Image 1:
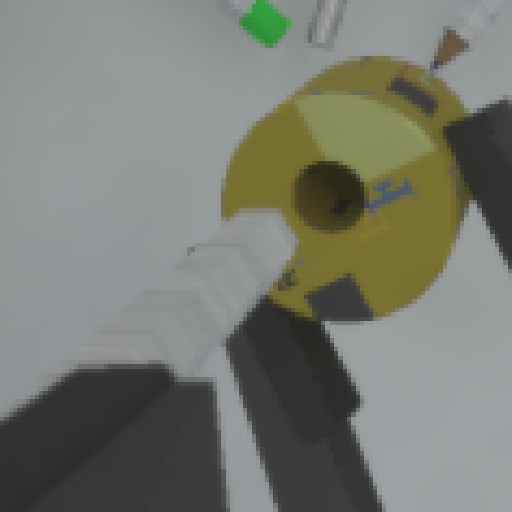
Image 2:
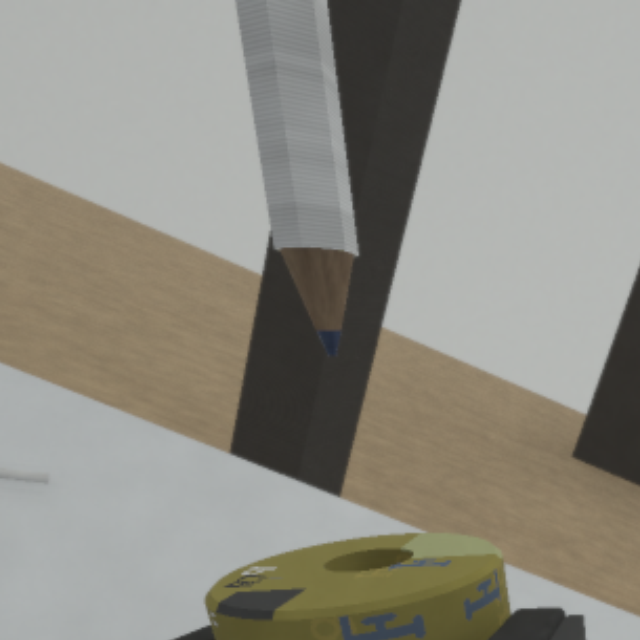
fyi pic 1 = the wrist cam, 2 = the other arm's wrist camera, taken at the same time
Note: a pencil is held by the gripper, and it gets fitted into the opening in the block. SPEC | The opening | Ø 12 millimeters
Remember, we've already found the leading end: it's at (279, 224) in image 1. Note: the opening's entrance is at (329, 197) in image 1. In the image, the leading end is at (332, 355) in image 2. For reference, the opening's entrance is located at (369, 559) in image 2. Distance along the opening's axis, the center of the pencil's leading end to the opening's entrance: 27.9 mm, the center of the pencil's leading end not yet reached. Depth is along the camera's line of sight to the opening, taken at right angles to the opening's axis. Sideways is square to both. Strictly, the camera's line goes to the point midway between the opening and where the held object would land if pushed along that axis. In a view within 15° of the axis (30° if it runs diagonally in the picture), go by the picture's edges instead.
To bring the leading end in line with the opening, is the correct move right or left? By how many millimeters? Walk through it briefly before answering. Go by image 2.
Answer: Leading end at (332, 355), opening at (369, 559)
Gap along the axis ≈ 27.9 mm
Pushed straight in, it lands at (372, 554)
Its miss has a component of 3.5 px right
Scale that way ≈ 7.51 px/mm
Offset = 3.5 / 7.51 = 0.5 mm
=> 0.5 mm left
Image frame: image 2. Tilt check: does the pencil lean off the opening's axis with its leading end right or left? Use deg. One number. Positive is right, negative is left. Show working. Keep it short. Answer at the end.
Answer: Leading end at (332, 355)
30 mm back along its center line: (296, 99)
If it were straight, that would be at (279, 96)
The difference has a component of 16.1 px right
At about 9.28 px/mm, that's 16.1 / 9.28 = 1.7 mm
Its tail end leans asin(1.7 / 30) = 3° that way, so its leading end points left
=> -3
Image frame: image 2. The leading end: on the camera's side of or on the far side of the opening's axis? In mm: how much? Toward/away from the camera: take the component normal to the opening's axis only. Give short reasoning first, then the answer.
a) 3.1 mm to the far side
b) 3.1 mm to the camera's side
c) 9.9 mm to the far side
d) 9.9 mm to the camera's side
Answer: Image 2: leading end at (332, 355), opening at (369, 559)
Image 1: leading end at (279, 224), opening at (329, 197)
Let g be the gap along the axis, d the offset away from image 2's camera, and s the offset to the right in image 2
s ≈ 0.5 mm
In image 2 it looks 27.9 mm out along the axis: 0.97 g + 0.24 d = 27.9
In image 1 it looks -3.1 mm across the axis (right is positive): -1.0 d + 0.02 s = -3.1
Solving: g = 28.0 mm, d = 3.1 mm
=> a
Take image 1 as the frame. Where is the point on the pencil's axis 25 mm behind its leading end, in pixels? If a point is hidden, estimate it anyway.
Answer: (241, 261)
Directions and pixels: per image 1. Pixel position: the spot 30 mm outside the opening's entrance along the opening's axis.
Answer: (292, 244)
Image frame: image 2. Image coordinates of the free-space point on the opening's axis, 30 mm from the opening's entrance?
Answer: (324, 339)
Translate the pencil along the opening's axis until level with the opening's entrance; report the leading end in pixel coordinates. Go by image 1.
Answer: (315, 182)
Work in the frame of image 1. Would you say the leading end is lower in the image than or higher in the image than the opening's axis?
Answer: higher
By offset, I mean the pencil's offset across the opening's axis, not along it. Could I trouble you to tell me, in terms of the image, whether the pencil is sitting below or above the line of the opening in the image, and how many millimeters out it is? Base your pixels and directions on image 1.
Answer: Above, 2.4 mm
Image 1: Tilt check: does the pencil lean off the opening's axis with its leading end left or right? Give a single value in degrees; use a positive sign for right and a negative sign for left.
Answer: -1
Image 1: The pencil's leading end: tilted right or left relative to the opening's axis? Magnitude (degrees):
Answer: 1° left
